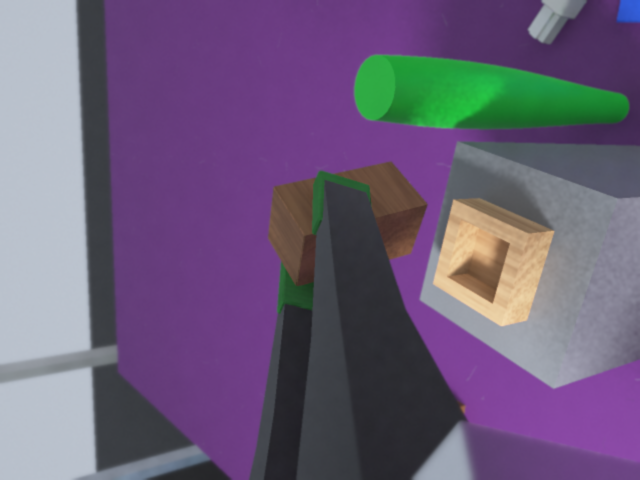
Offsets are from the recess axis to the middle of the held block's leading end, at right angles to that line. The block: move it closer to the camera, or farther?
Closer
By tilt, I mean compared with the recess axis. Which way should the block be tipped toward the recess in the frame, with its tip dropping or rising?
dropping
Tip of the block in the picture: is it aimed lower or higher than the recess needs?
higher
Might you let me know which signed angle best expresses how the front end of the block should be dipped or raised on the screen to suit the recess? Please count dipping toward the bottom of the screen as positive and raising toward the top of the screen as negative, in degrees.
+8.6°
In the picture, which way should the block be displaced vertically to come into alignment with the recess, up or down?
Down
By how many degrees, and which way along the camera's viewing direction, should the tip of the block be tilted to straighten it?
10.6° away from the camera
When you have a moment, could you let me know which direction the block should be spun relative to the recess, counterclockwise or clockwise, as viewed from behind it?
Counterclockwise
